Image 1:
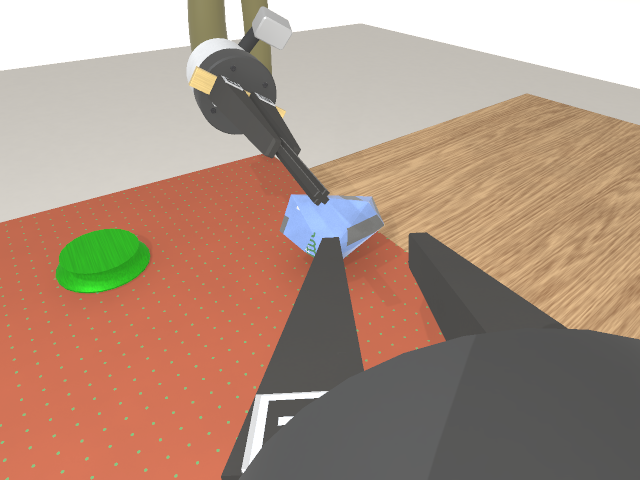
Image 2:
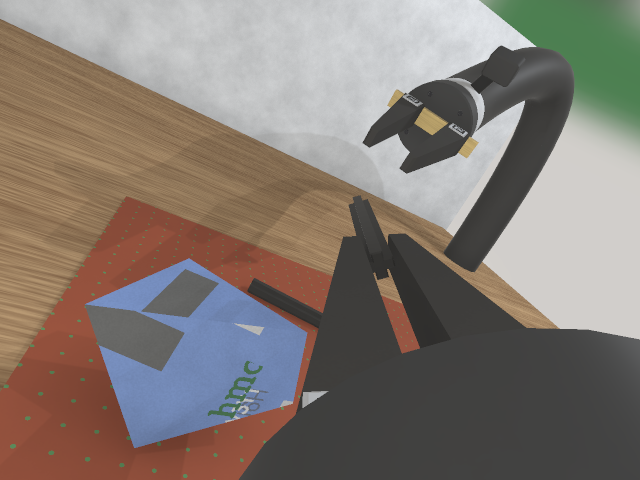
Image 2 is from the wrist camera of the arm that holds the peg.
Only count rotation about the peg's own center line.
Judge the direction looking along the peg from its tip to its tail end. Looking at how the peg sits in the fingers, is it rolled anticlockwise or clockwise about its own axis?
clockwise
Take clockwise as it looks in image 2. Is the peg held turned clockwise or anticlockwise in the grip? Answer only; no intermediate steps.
anticlockwise
